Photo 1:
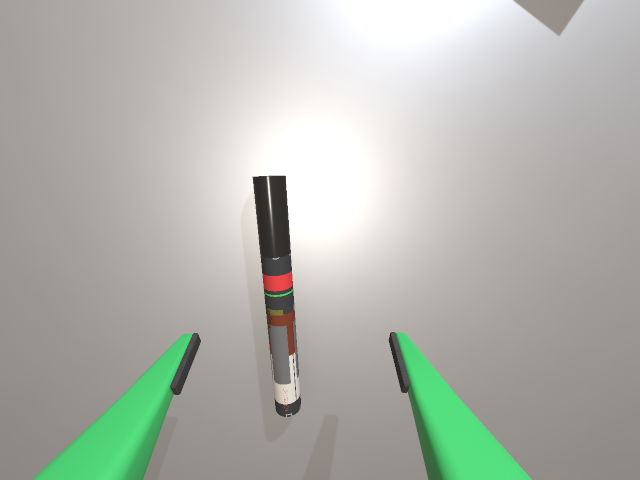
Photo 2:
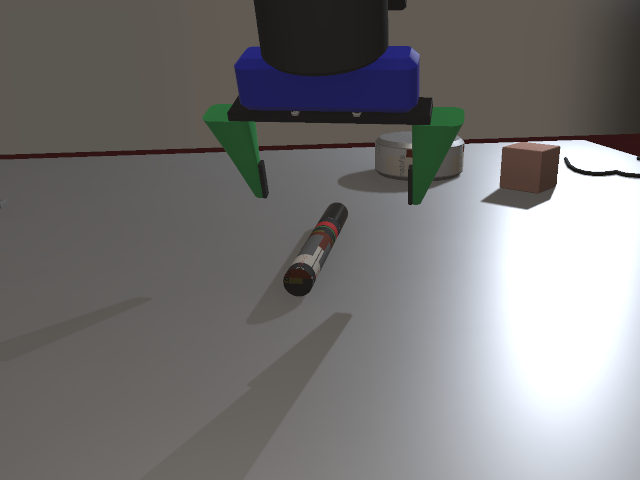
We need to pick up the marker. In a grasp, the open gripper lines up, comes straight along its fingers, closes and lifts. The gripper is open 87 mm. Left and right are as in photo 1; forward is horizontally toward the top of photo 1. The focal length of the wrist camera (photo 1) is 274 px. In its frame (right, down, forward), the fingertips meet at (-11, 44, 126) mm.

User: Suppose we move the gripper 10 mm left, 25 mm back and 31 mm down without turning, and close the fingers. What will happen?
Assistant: It's held firmly, and lifts cleanly.

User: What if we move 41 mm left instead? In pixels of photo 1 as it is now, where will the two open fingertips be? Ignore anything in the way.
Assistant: (108, 337) and (299, 336)

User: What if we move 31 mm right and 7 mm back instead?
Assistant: (268, 350) and (453, 349)
